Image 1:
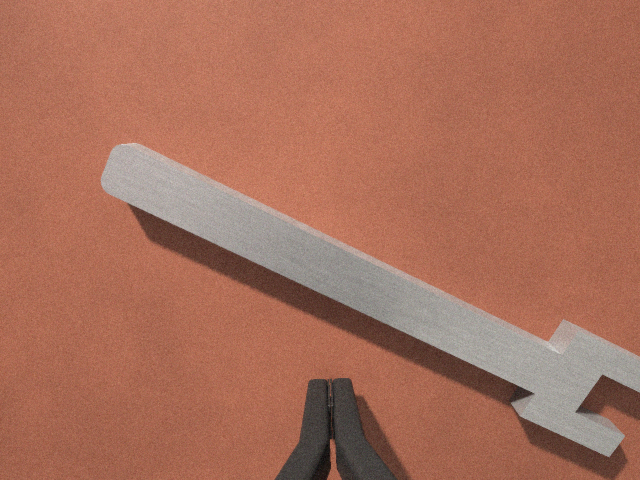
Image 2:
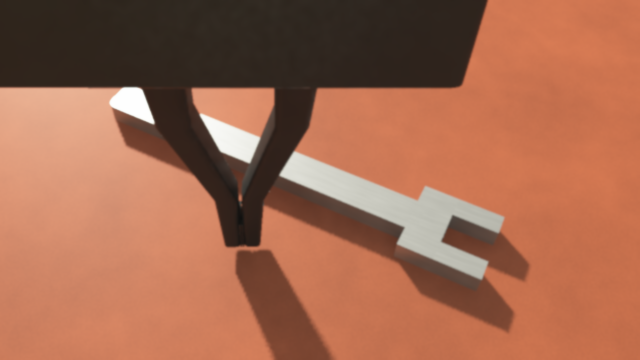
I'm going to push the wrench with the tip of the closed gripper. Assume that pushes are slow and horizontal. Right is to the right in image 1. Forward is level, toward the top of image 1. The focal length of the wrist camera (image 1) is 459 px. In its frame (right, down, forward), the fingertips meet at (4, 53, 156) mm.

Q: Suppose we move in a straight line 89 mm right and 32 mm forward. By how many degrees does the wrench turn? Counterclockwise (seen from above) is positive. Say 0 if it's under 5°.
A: 21

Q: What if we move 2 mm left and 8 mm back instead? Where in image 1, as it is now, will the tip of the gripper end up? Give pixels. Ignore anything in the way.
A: (325, 415)

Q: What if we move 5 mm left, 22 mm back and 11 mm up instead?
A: (316, 472)
